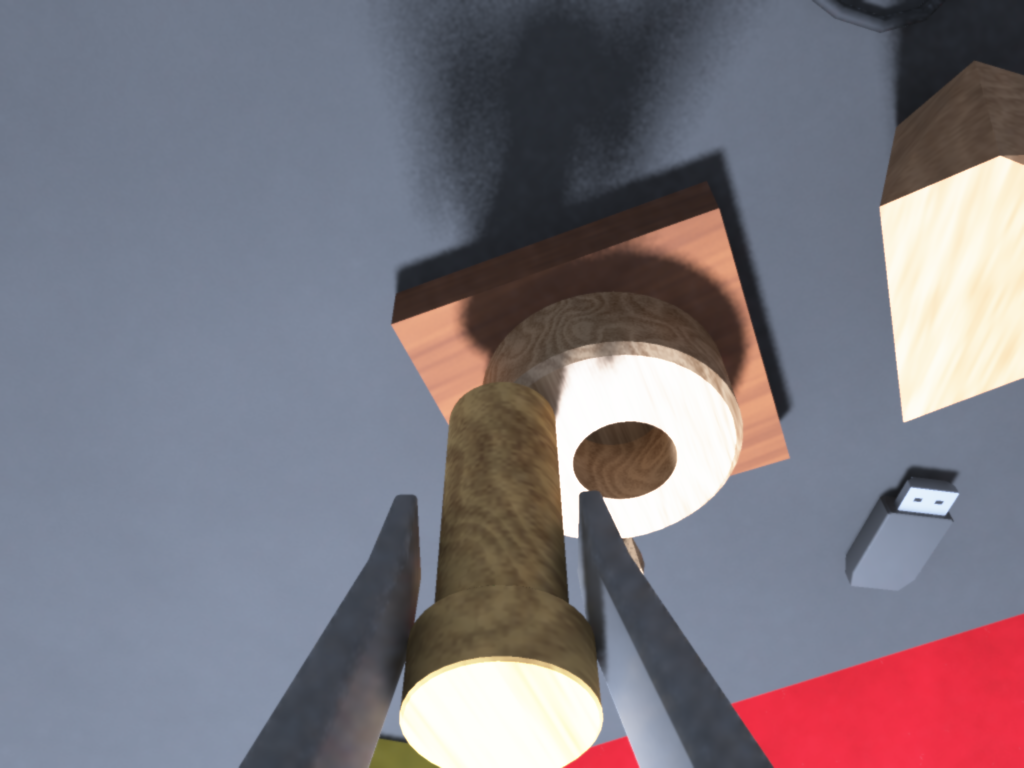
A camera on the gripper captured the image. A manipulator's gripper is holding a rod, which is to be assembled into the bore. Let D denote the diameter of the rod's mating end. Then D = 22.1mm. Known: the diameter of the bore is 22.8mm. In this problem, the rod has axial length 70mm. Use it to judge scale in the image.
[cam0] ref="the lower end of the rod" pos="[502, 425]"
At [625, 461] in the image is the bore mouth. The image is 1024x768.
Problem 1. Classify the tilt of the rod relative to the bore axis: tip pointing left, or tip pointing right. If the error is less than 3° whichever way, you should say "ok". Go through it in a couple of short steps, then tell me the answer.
Tip at [502, 425]
50 mm back along its center line: [501, 616]
If it were straight, that would be at [507, 621]
The difference has a component of 4.8 px left
At about 6.13 px/mm, that's 4.8 / 6.13 = 0.8 mm
Its rear end leans asin(0.8 / 50) = 1° that way, so its tip points right
Answer: ok
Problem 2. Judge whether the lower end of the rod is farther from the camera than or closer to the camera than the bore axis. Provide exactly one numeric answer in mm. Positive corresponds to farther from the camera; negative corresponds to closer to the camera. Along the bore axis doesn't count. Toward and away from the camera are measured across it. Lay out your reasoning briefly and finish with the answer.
Tip at [502, 425], bore at [625, 461]
Gap along the axis ≈ 1.5 mm
Pushed straight in, it lands at [502, 420]
Its miss has a component of 53.5 px closer to the camera
Scale that way ≈ 3.56 px/mm
Offset = 53.5 / 3.56 = 15.0 mm
Answer: -15.0
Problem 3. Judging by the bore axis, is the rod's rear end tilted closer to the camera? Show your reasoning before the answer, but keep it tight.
If it were straight, the rod would be seen about 40° from end-on
It's seen about 38° from end-on
Its rear end leans 40 - 38 = 2° closer to the camera, so its tip points farther from the camera
Answer: yes
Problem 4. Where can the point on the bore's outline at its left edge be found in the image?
[572, 467]
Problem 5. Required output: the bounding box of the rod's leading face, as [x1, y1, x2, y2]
[449, 381, 555, 466]
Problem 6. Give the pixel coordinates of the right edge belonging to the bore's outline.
[677, 456]
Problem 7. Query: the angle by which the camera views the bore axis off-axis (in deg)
43
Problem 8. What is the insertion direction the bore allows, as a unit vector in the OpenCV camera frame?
[-0.03, -0.61, 0.80]
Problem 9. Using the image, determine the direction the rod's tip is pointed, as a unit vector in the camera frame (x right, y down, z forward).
[-0.01, -0.58, 0.81]
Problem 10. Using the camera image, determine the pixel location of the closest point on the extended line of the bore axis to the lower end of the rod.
[625, 466]
